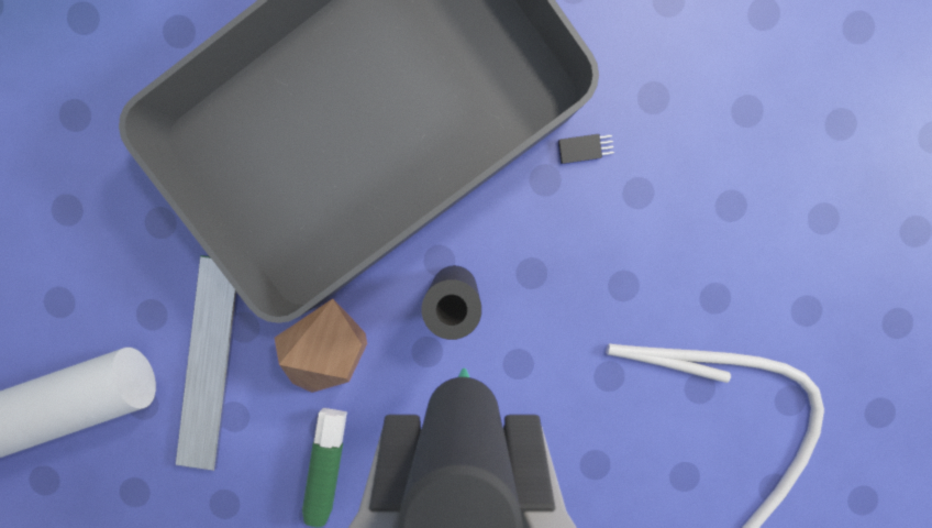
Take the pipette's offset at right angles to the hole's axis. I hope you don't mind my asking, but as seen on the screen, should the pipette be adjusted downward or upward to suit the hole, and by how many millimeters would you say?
Upward, 20 mm
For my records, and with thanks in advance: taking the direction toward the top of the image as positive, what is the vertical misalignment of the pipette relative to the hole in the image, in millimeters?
-20 mm
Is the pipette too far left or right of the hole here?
right
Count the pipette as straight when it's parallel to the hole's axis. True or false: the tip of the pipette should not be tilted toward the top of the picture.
False
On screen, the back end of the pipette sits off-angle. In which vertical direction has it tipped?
Up
